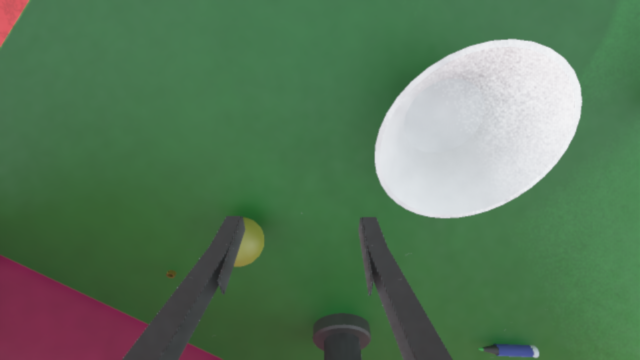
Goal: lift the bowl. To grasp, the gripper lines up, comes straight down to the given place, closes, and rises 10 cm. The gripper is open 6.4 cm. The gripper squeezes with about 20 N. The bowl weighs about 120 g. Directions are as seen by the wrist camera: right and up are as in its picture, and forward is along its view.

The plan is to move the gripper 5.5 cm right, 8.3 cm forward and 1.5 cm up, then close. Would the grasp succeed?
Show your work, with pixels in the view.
Open fingertips: (335, 190) and (408, 191)
Their height above the table: 2.9 cm
Way in: a finger hits the bowl at (416, 212).
Answer: No
